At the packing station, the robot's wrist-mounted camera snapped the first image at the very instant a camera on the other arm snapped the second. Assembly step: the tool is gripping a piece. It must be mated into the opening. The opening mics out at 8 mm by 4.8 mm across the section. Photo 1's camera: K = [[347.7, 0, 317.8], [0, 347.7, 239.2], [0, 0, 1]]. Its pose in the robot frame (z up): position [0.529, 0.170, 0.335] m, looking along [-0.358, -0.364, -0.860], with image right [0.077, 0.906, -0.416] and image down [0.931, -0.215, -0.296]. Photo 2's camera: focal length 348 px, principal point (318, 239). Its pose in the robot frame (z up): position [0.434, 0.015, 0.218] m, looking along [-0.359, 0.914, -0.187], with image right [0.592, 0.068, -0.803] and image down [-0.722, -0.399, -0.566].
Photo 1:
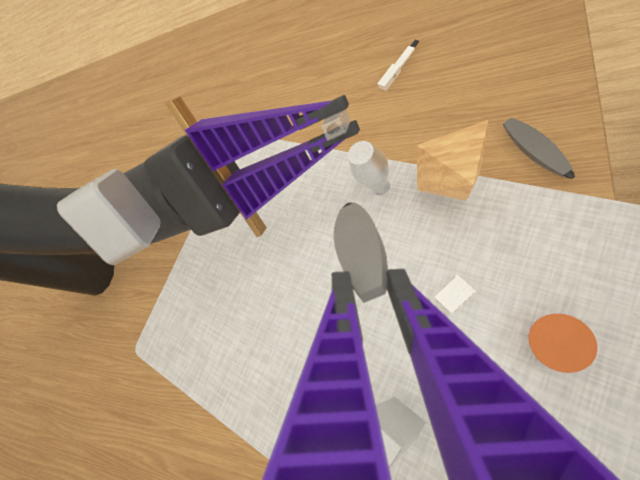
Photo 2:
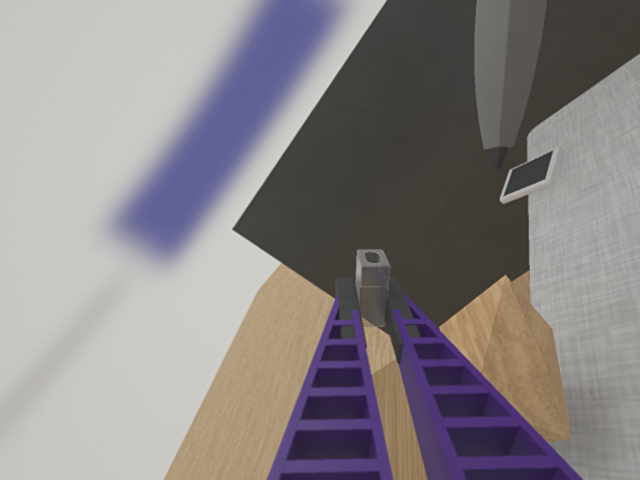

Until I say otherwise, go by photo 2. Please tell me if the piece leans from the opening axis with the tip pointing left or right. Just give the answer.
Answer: Right
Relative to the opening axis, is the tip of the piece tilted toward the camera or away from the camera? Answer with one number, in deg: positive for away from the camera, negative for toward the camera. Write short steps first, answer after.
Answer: If it were straight, the piece would be seen about 79° from end-on
It's seen about 92° from end-on
Its back end leans 92 - 79 = 13° away from the camera, so its tip points toward the camera
=> -13
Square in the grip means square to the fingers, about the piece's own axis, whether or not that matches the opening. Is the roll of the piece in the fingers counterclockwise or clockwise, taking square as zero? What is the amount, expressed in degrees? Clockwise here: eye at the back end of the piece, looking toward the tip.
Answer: Counterclockwise, 25 degrees
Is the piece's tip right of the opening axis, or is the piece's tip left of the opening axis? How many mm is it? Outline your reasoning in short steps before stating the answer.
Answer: Tip at (496, 169), opening at (372, 257)
Gap along the axis ≈ 29.2 mm
Pushed straight in, it lands at (478, 259)
Its miss has a component of 105.0 px right
Scale that way ≈ 3.2 px/mm
Offset = 105.0 / 3.2 = 32.8 mm
=> Right, 32.8 mm
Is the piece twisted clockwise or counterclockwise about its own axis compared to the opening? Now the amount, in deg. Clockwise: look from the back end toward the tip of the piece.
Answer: 0 degrees
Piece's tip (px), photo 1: (347, 204)
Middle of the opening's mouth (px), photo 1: (333, 129)
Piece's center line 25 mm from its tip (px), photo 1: (353, 224)
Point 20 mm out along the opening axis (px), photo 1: (327, 141)
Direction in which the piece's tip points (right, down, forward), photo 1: [-0.03, -0.48, 0.88]
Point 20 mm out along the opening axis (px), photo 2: (376, 198)
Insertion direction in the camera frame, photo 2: [0.01, 0.92, 0.40]
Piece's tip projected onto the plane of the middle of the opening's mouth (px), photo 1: (353, 181)
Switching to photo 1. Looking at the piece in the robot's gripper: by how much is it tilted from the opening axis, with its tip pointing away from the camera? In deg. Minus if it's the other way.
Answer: +10
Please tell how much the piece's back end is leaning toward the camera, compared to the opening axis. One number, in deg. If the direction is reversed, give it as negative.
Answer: +10
